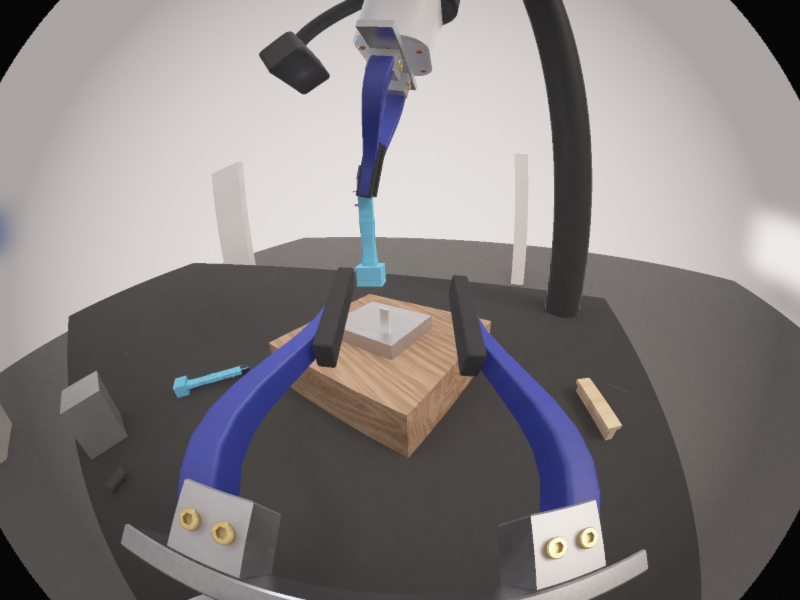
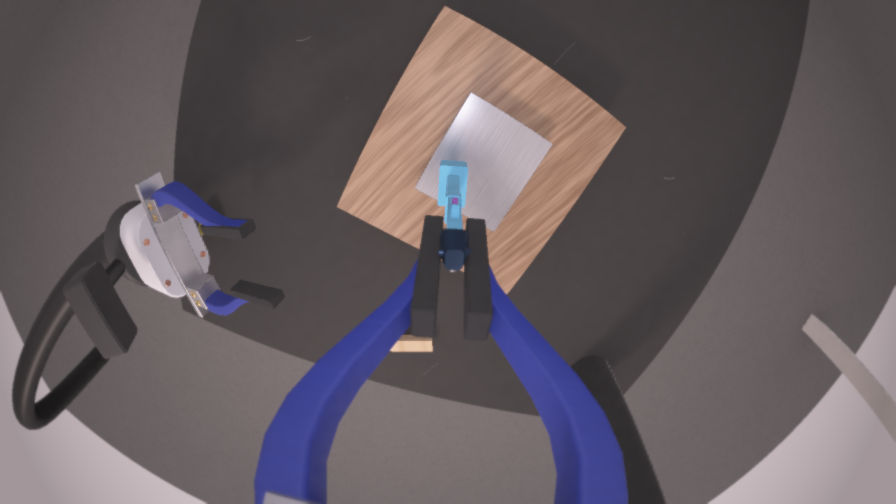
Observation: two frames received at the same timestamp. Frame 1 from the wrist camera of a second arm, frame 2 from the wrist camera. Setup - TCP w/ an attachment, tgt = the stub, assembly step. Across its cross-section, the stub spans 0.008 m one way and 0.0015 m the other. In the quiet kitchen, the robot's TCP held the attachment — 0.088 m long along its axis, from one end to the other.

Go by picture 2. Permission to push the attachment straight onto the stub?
Not yet. Turn the attachment 26.2° clockwise, as seen from its tail end. Move the attachment 4 mm to the left and 9 mm toward the bottom of the picture. Then slide it straight on.
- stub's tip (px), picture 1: (384, 308)
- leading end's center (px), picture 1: (371, 283)
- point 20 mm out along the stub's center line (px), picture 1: (382, 283)
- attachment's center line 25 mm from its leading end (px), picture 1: (369, 251)
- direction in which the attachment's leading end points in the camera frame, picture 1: [0.05, 0.92, 0.38]
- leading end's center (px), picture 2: (452, 179)
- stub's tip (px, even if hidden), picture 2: (444, 186)
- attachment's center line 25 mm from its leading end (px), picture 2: (452, 193)
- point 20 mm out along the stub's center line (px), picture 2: (443, 197)
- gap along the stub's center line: 19 mm
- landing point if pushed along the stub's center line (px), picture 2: (452, 171)
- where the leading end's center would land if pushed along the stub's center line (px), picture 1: (373, 306)
